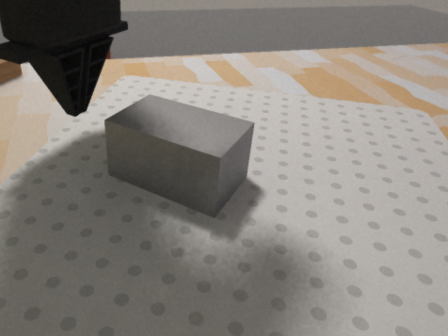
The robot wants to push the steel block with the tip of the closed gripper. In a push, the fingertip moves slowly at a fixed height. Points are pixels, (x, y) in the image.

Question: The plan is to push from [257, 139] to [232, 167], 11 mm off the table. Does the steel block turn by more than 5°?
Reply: Yes
